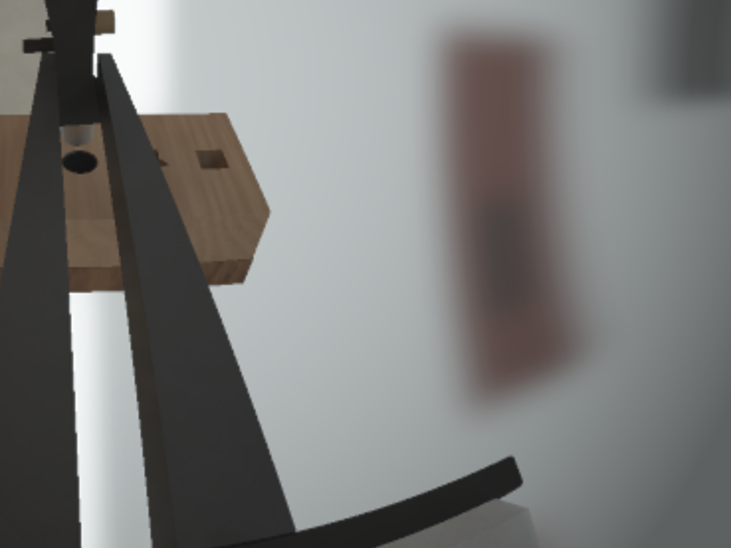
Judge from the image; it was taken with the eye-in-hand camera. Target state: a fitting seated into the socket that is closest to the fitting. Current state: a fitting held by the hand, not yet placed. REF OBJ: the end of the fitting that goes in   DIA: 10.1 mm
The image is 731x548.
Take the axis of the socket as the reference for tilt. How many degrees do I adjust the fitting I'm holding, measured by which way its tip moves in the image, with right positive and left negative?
-4°

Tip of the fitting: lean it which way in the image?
Left

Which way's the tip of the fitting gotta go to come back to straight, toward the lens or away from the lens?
Toward

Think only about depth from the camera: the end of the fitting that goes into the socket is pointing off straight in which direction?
Away from the camera

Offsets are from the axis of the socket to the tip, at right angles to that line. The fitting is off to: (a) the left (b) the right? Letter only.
a

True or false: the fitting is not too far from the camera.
False

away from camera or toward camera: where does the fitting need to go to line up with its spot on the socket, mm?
toward camera, 3 mm

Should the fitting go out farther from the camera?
No
